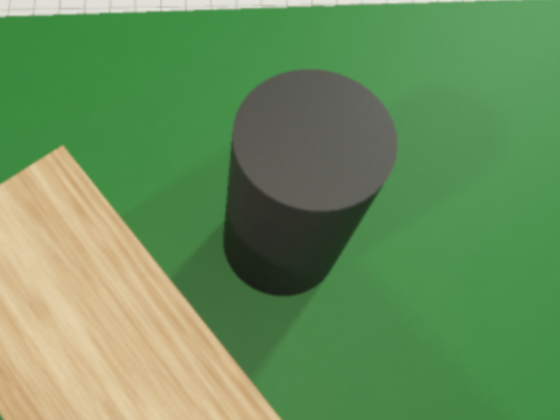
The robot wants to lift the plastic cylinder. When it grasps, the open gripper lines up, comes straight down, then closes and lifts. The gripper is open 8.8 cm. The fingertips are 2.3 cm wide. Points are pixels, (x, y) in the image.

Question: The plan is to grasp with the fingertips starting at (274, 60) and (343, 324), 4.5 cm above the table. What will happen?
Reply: It's held firmly, and lifts cleanly.
